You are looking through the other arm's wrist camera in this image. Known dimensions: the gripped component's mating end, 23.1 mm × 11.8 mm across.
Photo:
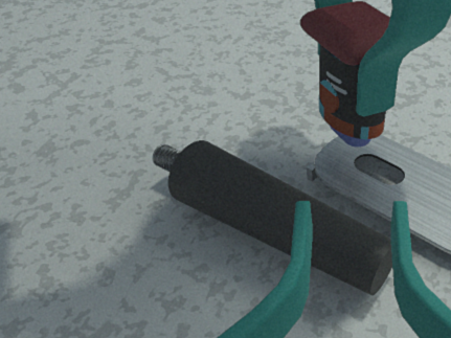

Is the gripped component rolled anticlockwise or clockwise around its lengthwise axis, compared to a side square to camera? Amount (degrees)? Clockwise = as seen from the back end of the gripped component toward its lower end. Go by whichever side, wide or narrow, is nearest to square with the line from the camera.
Anticlockwise, 36°
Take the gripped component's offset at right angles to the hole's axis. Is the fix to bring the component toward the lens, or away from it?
Toward the lens, 9 mm.
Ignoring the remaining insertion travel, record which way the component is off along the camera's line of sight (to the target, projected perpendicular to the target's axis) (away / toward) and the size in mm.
Away, 9 mm
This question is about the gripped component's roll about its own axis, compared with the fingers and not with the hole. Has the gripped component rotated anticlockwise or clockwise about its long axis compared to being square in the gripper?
Anticlockwise
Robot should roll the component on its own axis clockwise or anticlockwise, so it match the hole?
anticlockwise
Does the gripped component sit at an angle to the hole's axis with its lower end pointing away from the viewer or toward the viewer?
Toward
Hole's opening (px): [379, 168]
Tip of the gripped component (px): [349, 132]
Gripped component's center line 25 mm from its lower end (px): [353, 79]
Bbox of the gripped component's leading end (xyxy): [330, 119, 369, 147]
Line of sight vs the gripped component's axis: 55°
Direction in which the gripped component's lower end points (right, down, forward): [-0.06, 0.73, 0.68]
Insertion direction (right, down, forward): [-0.04, 0.68, 0.73]
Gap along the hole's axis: 12 mm
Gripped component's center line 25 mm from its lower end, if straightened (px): [352, 82]
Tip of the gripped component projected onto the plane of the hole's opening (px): [348, 153]
